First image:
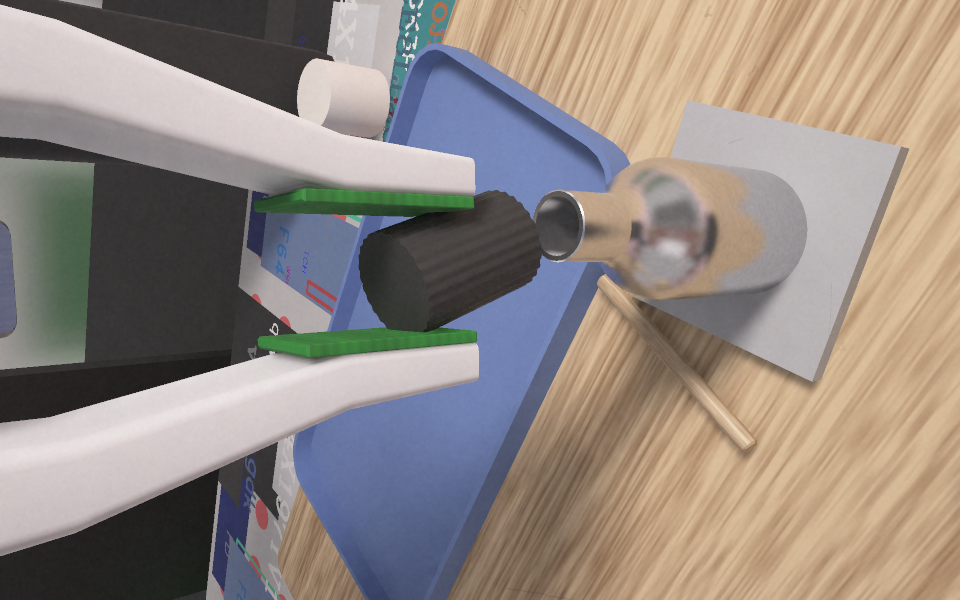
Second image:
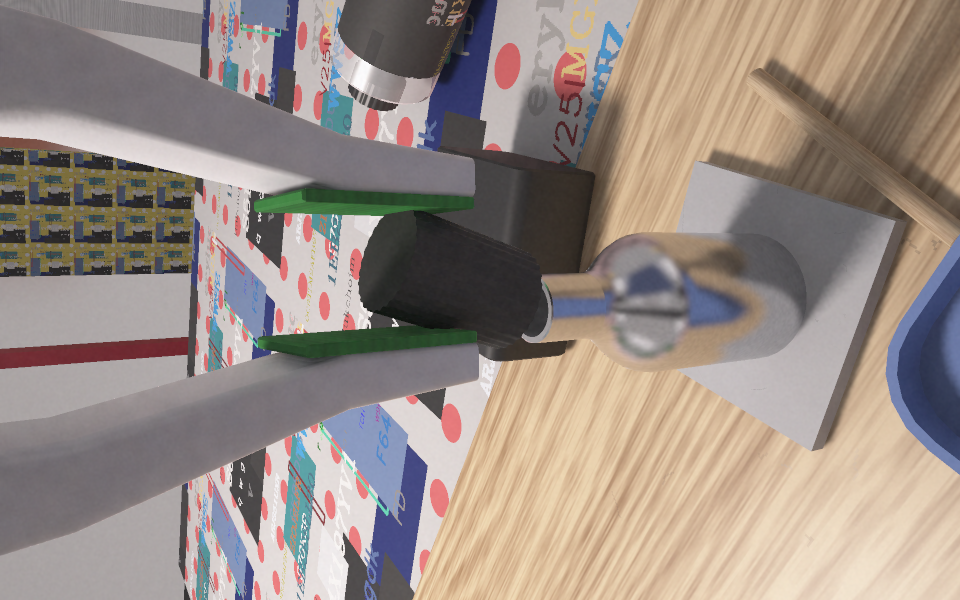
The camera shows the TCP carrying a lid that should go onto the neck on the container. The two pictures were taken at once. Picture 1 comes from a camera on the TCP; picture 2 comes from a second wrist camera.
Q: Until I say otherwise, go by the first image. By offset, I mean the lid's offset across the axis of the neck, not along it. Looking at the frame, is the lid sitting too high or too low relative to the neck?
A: Too low

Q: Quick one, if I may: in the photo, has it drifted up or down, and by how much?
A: Down, 3.0 mm

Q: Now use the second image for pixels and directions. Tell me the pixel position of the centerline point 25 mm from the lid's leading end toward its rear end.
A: [405, 263]

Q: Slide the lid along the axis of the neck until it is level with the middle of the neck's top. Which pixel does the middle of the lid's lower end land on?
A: [546, 297]

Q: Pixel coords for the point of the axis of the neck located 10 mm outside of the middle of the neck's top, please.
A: [493, 311]

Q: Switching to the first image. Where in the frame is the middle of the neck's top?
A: [556, 226]

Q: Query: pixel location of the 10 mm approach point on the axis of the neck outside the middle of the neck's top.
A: [522, 224]

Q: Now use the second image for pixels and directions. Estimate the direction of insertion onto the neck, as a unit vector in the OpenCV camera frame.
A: [0.84, -0.03, 0.55]

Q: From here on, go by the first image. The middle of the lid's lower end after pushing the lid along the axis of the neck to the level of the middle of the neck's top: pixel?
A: [537, 239]

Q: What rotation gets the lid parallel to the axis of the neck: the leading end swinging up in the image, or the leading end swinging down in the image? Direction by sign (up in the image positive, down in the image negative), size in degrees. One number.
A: -17.7

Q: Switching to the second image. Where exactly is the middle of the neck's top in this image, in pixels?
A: [530, 308]

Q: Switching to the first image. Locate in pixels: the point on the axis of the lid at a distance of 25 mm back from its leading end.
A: [410, 278]

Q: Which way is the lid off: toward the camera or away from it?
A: Away from the camera, 5.4 mm.

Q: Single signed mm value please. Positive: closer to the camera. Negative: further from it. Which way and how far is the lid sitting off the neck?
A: -5.4

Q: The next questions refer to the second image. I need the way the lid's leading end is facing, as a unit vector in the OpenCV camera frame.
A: [0.80, 0.28, 0.53]

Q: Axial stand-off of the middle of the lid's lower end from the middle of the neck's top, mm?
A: 10.0 mm

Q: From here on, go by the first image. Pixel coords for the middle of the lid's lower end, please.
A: [503, 239]

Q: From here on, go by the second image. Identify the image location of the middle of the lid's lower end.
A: [508, 299]

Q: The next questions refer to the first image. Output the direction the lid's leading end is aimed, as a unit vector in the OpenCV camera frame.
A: [0.72, -0.33, 0.61]

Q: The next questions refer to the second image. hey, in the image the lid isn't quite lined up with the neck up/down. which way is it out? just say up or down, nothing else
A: up

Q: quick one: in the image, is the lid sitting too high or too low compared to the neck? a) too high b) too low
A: a

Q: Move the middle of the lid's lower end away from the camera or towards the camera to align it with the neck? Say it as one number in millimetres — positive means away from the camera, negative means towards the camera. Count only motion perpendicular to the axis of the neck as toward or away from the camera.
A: 5.8

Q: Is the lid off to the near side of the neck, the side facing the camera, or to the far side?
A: near
